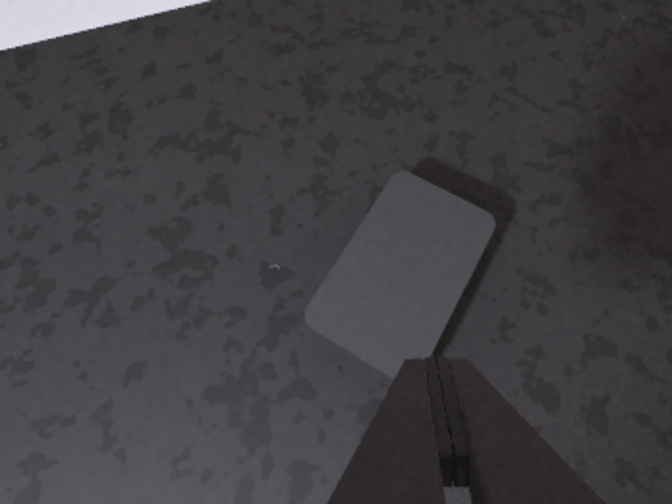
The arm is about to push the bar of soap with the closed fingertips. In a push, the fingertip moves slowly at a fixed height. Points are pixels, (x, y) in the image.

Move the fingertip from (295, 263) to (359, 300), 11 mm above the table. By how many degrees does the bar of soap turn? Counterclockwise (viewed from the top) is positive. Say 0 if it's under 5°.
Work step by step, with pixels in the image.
In the image, it goes mostly right.
The center of mass is at (404, 275).
The push's line passes below the center of mass.
Pushing right, below the center of mass, turns it counterclockwise.
Answer: 27
